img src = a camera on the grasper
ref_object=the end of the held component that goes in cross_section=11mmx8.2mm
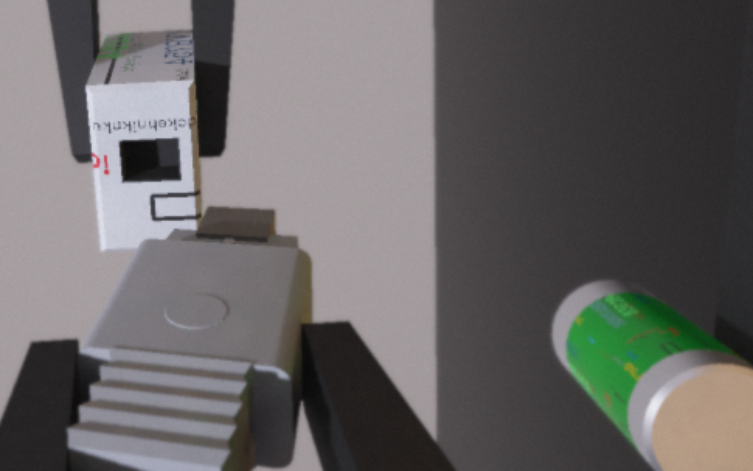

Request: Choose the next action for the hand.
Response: Swing the held component's back end 12.0° right, pivoting on its leading end. Shift the held component 16.5 mm left. Then guide it straight in.
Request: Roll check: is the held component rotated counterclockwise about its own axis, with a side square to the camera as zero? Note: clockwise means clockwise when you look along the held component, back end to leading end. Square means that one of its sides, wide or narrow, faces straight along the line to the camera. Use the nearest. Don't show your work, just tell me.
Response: Yes
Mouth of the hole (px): (150, 160)
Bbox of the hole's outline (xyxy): [120, 139, 179, 181]
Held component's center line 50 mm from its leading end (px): (174, 430)
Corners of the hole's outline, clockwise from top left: (120, 142), (177, 139), (179, 179), (123, 181)
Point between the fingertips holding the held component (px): (190, 366)
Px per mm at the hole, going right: 5.0
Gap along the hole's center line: 29.4 mm
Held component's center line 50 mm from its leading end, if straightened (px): (269, 435)
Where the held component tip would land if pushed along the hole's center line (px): (233, 162)
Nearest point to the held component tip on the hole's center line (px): (142, 226)
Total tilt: 12.0°
